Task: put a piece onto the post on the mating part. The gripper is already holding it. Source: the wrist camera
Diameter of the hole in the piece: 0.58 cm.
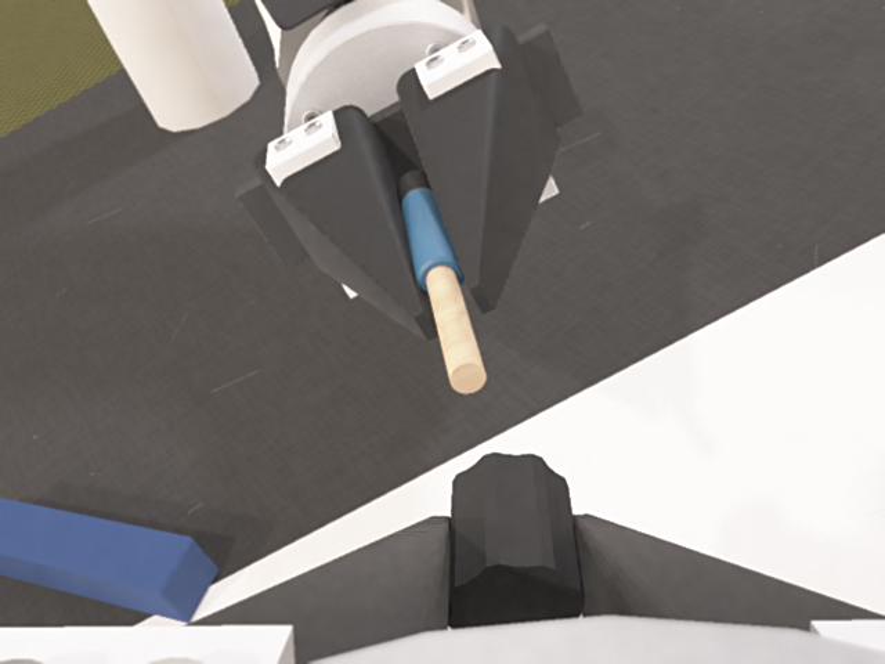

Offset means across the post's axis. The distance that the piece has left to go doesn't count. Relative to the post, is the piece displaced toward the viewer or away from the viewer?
Away from the viewer
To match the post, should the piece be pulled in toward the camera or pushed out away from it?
Pulled in
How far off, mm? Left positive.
-1 mm
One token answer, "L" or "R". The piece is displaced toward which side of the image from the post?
R
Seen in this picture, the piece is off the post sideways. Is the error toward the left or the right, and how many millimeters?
Toward the right, 1 mm
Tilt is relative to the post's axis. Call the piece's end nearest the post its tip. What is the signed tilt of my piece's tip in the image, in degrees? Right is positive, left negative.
8.3°
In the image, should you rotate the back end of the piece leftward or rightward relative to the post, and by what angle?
Rightward, 8.3°
